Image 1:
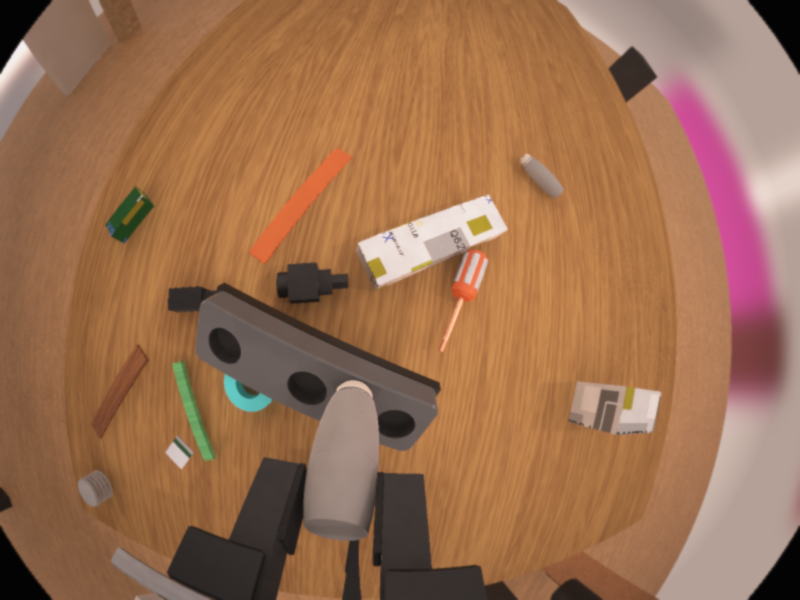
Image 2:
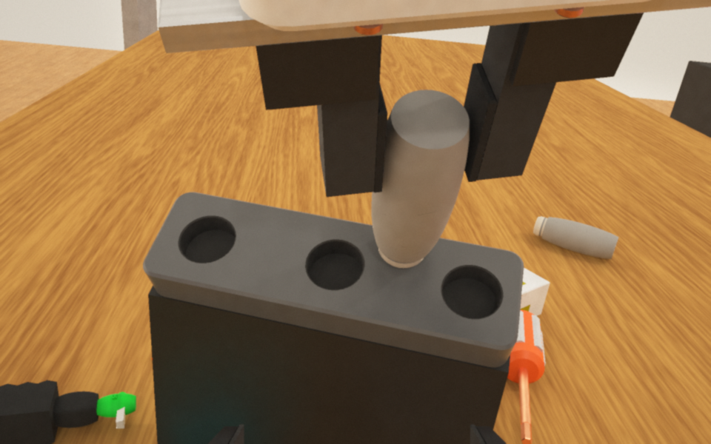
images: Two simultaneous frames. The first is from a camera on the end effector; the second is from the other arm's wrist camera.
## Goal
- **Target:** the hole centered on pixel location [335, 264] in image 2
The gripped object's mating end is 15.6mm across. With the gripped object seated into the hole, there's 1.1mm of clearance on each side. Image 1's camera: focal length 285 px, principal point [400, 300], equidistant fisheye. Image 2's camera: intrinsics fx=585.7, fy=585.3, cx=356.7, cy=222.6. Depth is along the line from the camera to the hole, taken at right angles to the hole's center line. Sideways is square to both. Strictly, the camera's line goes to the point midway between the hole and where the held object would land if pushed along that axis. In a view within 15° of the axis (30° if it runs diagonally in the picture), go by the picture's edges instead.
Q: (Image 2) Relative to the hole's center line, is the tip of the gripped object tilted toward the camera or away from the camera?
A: Away
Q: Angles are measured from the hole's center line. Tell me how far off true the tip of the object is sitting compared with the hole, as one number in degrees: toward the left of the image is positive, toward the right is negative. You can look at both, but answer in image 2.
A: 3°
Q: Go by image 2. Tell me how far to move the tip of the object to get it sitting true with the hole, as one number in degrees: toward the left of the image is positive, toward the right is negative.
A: -3°
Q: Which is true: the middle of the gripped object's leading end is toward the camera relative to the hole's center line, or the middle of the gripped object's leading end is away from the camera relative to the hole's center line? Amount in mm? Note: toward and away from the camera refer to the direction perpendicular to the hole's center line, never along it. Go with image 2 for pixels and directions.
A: 5.1 mm away
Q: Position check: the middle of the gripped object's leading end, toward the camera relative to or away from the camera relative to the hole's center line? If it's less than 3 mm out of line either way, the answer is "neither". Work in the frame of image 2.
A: Away
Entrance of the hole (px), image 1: [306, 389]
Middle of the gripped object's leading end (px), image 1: [354, 392]
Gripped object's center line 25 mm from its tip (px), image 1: [347, 437]
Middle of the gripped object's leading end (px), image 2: [401, 249]
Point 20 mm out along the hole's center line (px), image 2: [331, 227]
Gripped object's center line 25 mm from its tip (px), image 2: [411, 205]
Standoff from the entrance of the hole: 0.7 mm
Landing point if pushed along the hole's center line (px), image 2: [401, 250]
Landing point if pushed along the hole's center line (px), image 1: [354, 391]
